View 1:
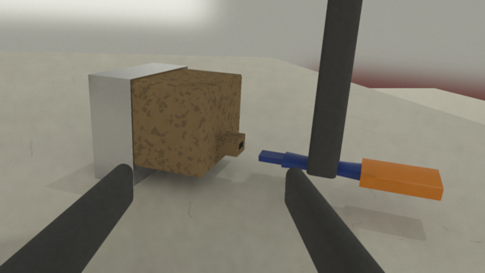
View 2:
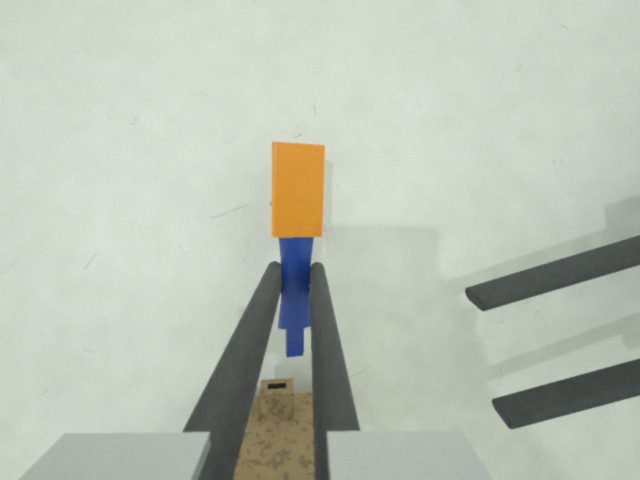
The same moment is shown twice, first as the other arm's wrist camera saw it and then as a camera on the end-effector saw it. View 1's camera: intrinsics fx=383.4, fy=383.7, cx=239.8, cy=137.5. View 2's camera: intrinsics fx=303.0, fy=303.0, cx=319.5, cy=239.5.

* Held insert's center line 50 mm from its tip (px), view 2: x=296, y=235
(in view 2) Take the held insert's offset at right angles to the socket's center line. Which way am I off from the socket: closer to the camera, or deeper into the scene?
Deeper into the scene.
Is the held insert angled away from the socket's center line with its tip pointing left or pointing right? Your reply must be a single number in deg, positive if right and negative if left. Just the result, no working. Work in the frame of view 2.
0.0
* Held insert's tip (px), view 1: x=260, y=155
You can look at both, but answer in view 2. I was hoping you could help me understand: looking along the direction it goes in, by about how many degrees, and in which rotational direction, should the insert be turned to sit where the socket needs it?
7.1° clockwise
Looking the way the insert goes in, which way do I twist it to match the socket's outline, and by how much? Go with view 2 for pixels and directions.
Clockwise, 7.1°
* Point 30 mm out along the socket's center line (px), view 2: x=277, y=317
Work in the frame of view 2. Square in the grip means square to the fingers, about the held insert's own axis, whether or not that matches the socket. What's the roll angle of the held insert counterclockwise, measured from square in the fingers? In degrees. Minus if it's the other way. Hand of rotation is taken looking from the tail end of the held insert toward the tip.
12.3
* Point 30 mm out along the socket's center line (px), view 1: x=296, y=153
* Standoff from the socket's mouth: 12.9 mm
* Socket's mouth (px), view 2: x=276, y=386
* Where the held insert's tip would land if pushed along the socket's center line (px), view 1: x=236, y=151
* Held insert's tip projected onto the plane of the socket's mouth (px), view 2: x=293, y=383
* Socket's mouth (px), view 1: x=241, y=145
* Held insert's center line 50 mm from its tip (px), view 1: x=361, y=171
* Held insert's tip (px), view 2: x=294, y=354
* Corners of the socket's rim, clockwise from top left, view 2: x=267, y=383, x=285, y=382, x=286, y=388, x=267, y=389
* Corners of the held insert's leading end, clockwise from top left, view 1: x=262, y=149, x=262, y=155, x=258, y=161, x=258, y=155
